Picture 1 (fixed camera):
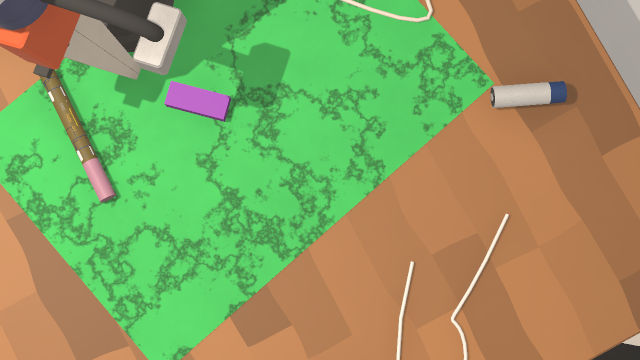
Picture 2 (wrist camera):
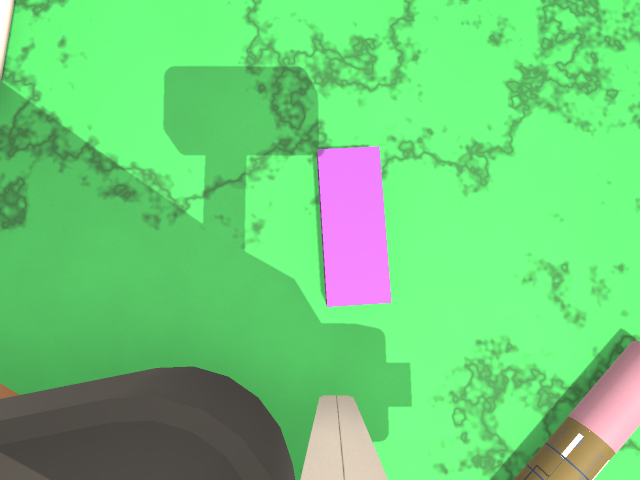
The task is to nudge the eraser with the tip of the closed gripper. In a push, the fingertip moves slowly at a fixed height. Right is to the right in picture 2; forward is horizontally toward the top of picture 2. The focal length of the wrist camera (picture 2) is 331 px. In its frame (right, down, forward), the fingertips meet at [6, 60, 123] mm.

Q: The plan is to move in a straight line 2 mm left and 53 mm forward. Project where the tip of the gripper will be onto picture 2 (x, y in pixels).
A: [331, 258]

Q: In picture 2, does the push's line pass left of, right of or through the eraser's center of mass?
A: Left of it

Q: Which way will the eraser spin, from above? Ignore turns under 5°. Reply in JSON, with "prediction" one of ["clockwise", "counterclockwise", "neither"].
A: {"prediction": "clockwise"}
